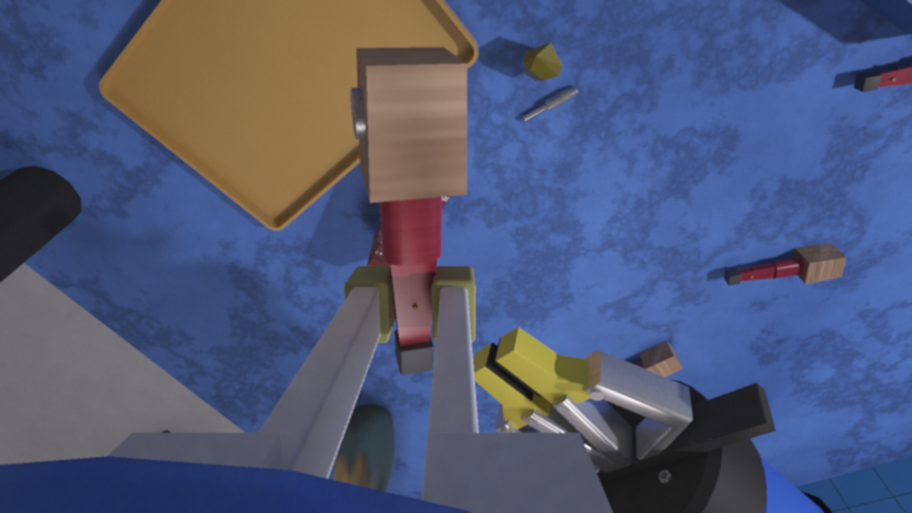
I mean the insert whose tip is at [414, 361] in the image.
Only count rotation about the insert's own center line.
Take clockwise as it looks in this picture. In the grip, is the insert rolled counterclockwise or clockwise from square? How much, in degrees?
counterclockwise, 14.7 degrees
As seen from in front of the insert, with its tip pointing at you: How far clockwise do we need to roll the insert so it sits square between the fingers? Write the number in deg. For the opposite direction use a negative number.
-14.7
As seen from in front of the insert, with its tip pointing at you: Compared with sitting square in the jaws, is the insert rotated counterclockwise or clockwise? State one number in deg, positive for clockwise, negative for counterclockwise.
14.7
